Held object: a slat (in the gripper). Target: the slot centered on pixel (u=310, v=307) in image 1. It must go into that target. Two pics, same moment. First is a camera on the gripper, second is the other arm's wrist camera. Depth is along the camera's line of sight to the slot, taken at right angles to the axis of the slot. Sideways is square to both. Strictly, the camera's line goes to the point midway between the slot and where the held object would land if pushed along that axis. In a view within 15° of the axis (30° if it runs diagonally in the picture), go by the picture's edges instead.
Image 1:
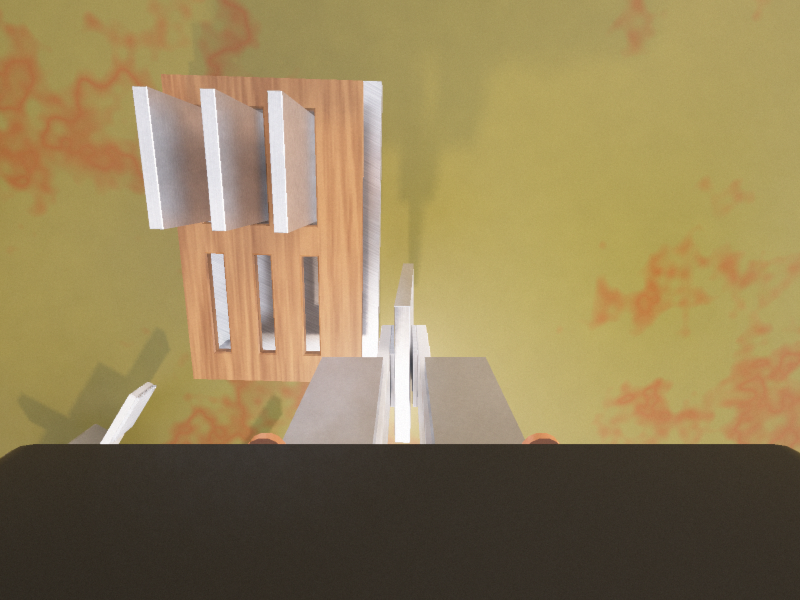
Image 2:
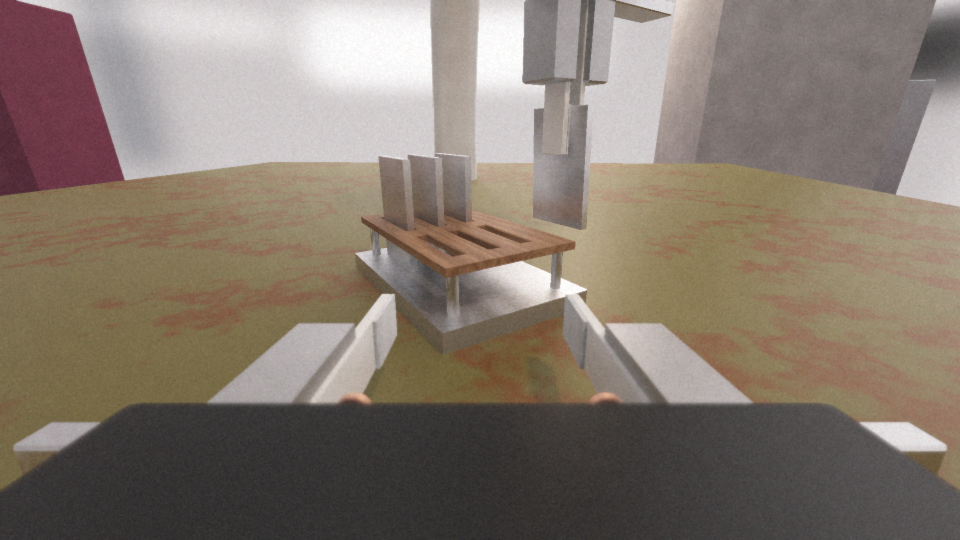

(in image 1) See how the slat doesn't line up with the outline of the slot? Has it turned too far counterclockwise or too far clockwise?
counterclockwise
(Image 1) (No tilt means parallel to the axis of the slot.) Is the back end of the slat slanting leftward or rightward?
It slants leftward.
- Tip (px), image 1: (408, 310)
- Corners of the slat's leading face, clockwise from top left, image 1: (403, 263), (413, 263), (413, 355), (403, 355)
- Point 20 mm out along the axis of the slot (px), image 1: (297, 323)
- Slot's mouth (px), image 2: (501, 233)
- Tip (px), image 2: (558, 223)
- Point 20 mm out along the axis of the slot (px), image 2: (502, 192)
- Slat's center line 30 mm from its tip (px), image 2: (559, 165)
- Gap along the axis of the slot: 0.3 mm
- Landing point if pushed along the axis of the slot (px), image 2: (557, 223)
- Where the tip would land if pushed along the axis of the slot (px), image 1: (408, 310)
